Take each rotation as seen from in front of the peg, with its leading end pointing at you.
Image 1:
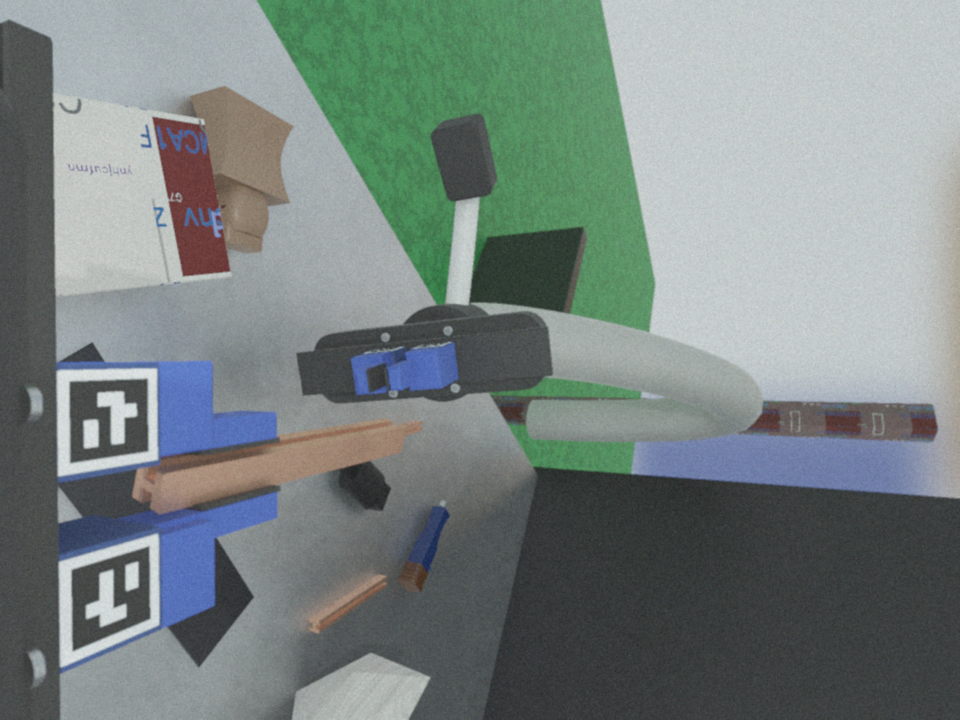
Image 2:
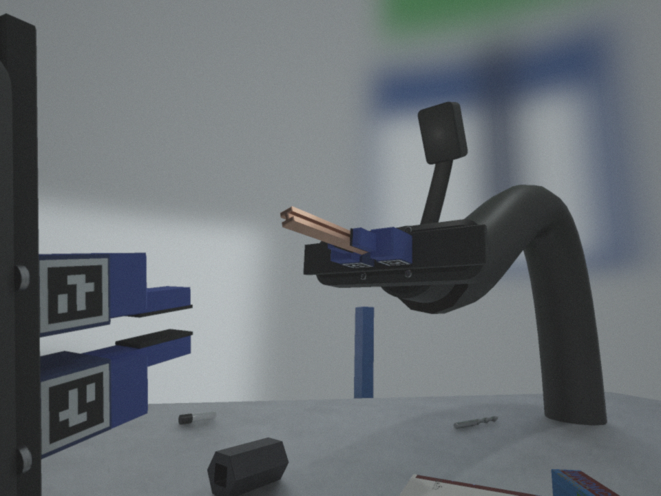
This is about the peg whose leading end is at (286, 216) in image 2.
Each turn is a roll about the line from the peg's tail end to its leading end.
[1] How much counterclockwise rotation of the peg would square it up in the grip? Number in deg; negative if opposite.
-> -17.3
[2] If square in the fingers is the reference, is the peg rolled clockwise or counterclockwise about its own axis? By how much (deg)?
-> Counterclockwise, 17.3°
